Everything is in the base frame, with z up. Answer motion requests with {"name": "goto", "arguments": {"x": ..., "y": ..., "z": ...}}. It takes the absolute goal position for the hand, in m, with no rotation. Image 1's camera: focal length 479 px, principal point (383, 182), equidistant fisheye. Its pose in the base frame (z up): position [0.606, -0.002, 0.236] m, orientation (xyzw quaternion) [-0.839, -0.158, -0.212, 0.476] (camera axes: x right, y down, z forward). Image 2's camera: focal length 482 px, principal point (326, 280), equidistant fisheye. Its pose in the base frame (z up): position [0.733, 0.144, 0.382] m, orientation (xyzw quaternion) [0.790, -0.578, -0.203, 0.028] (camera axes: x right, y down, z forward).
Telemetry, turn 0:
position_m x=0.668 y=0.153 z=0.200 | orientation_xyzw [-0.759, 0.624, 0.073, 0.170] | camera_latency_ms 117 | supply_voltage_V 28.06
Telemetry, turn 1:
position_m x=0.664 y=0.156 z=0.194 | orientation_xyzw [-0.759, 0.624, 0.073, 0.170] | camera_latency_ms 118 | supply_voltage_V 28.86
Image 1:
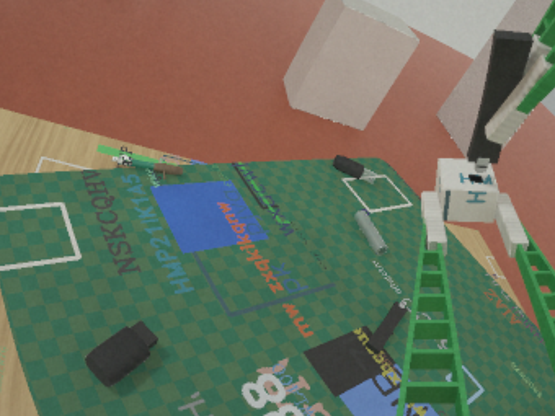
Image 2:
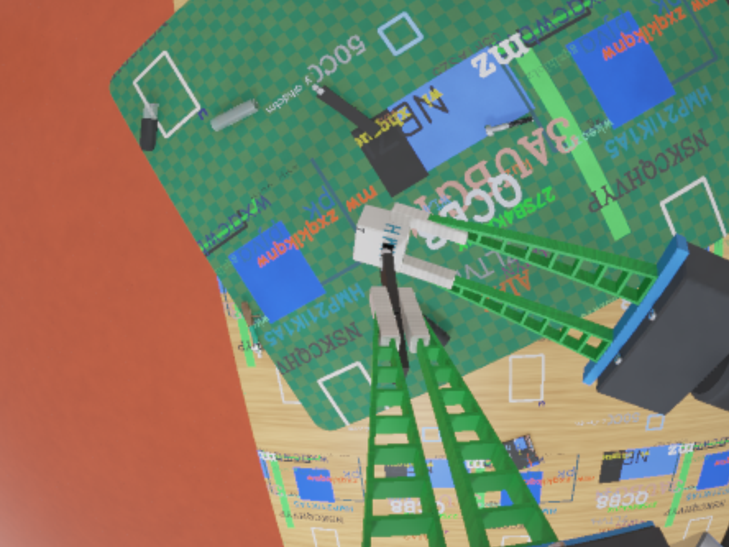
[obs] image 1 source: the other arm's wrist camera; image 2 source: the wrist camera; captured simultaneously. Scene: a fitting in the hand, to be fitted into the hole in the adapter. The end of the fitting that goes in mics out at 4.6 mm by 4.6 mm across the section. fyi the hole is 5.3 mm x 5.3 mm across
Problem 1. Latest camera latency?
118 ms

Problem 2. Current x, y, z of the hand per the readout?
x=0.664 y=0.156 z=0.194

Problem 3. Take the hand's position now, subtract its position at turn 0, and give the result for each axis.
x=-0.004 y=0.003 z=-0.006
